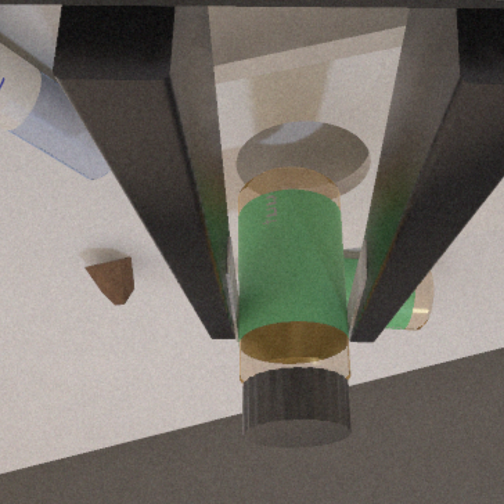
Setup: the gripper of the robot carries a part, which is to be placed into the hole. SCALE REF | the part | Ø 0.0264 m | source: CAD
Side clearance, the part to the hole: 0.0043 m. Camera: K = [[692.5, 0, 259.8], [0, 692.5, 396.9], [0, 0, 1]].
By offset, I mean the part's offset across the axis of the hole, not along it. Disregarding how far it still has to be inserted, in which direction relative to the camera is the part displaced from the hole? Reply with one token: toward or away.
away
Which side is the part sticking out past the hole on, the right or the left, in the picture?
left
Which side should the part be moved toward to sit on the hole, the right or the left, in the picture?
right
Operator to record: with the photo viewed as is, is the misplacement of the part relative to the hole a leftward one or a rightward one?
Leftward
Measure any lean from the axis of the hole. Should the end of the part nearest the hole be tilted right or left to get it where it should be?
right
